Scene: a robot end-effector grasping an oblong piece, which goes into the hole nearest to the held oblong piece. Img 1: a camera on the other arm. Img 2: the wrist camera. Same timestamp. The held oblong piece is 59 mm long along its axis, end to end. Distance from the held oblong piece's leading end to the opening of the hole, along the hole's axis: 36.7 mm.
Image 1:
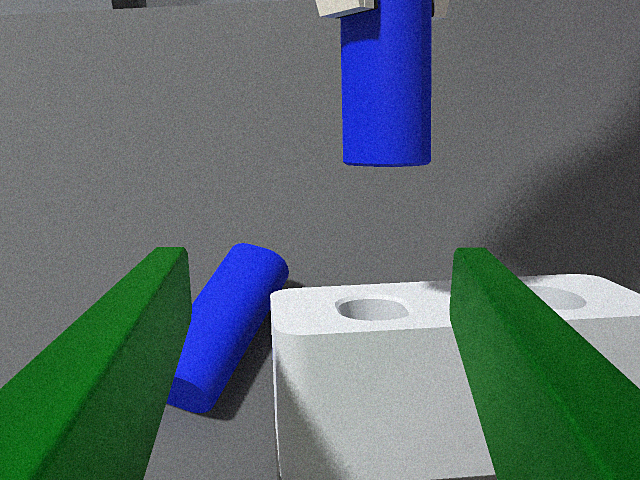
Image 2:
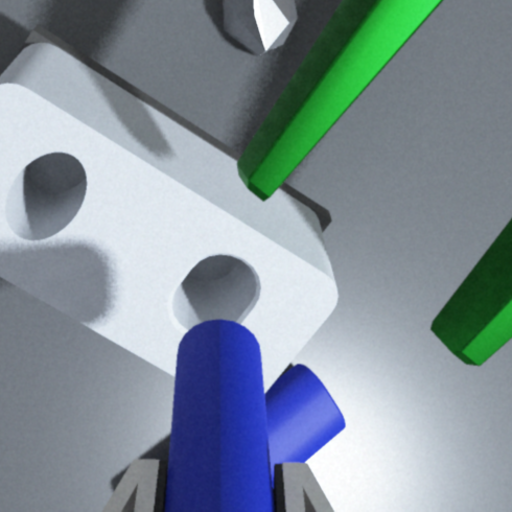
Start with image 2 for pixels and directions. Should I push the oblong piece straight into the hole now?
Not yet. Twist the oblong piece 34° clockwise, as seen from its back end. Shift the oblong piece 1.0 mm to the left and 6.2 mm away from the viewer. Then push it straight in.

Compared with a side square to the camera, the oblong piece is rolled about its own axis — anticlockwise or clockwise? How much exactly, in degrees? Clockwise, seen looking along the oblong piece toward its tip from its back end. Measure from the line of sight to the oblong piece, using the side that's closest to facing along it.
clockwise, 1°
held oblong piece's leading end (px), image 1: (386, 164)
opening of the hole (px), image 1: (373, 306)
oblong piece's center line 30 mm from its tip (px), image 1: (385, 34)
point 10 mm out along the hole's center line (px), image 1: (372, 268)
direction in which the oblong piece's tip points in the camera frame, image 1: [0.03, 0.98, 0.17]
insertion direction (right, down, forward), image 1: [0.03, 0.98, 0.17]
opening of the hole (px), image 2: (214, 297)
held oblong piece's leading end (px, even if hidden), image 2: (218, 366)
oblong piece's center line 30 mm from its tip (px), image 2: (219, 476)
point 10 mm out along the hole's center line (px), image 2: (214, 320)
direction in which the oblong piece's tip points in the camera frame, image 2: [0.00, -0.32, 0.95]
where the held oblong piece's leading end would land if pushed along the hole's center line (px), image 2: (218, 275)
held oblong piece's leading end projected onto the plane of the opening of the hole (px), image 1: (387, 312)
